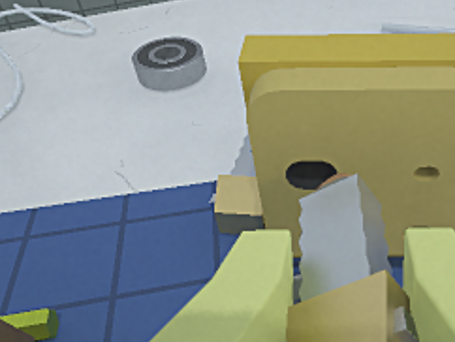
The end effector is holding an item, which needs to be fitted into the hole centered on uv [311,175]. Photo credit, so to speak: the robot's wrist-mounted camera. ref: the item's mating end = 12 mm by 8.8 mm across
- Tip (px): x=339, y=179
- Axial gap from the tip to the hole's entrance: 0.78 cm
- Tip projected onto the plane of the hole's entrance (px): x=339, y=157
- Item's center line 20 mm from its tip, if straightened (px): x=338, y=249
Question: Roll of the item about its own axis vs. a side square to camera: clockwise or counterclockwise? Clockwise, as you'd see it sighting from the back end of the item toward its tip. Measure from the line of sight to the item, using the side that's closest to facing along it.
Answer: Counterclockwise
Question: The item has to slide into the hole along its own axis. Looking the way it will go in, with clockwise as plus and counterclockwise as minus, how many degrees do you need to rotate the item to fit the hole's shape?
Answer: +28°
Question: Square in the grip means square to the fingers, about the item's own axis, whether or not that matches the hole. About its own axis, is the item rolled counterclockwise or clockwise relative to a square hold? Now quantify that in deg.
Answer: Counterclockwise, 28°
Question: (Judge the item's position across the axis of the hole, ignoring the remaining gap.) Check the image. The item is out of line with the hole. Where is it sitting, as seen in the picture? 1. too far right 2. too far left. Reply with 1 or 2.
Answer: 1
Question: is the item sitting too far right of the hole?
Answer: yes
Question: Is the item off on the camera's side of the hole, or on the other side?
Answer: the camera's side
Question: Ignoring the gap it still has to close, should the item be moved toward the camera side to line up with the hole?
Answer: No
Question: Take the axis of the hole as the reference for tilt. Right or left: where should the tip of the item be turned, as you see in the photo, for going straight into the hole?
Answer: right
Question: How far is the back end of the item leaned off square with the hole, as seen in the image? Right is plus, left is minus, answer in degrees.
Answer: 3°
